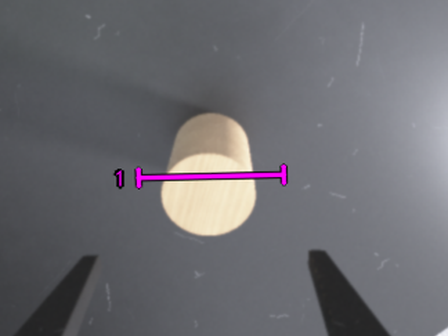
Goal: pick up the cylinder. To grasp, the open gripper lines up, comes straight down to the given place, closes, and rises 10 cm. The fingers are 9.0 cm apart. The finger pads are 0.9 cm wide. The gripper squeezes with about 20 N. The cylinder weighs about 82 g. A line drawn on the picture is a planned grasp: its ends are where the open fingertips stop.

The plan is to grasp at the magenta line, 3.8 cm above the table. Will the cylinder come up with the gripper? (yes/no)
yes
